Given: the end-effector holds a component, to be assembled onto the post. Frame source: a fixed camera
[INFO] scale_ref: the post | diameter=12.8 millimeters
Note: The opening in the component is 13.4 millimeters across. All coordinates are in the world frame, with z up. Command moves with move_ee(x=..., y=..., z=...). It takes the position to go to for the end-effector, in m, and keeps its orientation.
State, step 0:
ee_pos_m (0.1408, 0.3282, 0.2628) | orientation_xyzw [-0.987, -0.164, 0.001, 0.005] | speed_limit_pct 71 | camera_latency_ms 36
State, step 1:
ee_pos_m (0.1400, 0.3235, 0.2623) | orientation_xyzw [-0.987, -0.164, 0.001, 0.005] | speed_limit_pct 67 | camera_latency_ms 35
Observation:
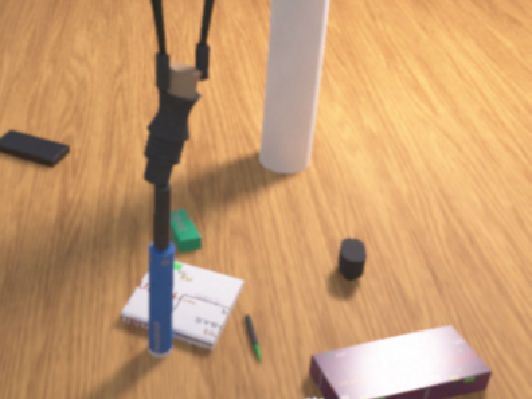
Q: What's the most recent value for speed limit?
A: 67%
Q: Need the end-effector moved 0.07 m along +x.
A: move_ee(x=0.2100, y=0.3235, z=0.2623)
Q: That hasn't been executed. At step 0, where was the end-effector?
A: (0.1408, 0.3282, 0.2628)
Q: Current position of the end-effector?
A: (0.1400, 0.3235, 0.2623)
